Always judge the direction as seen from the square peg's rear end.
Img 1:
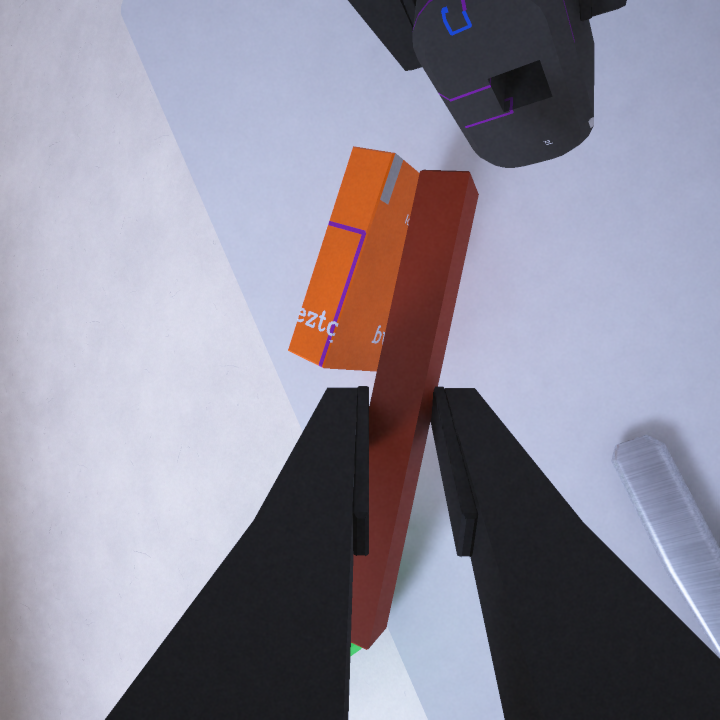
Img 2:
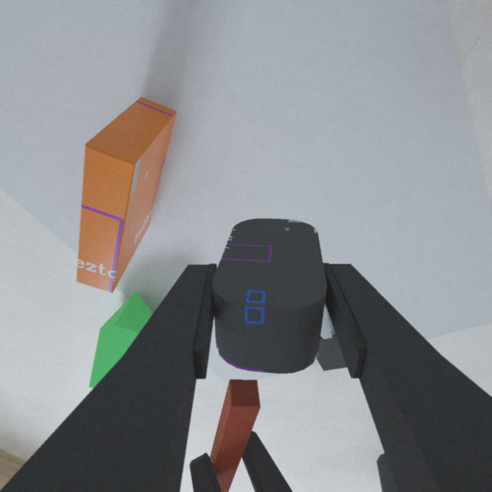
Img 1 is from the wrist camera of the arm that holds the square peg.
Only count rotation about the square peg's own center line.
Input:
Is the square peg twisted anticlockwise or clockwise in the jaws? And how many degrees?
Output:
anticlockwise, 22°

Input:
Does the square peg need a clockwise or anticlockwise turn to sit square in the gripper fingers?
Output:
clockwise
